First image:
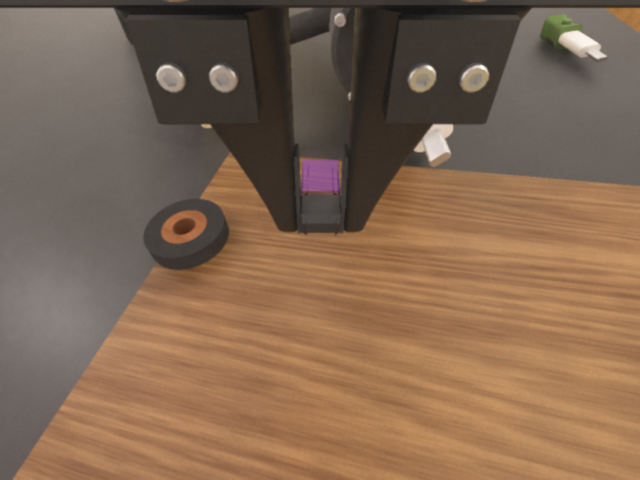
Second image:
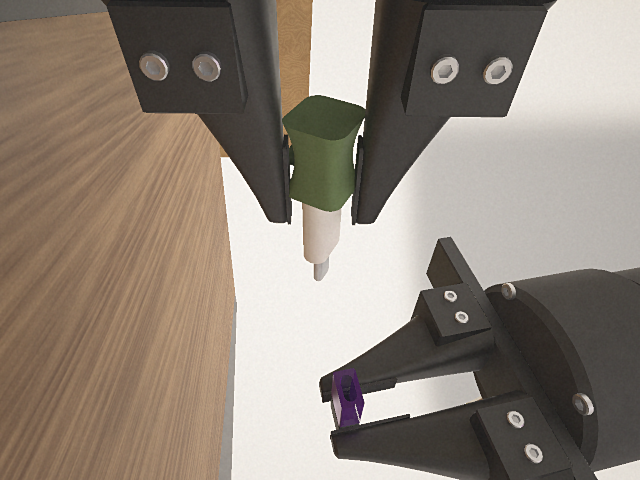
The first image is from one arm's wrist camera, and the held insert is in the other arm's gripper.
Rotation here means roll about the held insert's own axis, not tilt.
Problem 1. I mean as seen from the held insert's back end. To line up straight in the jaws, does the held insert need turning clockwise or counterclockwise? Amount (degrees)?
28° counterclockwise

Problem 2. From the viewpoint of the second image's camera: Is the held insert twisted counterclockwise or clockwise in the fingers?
Clockwise
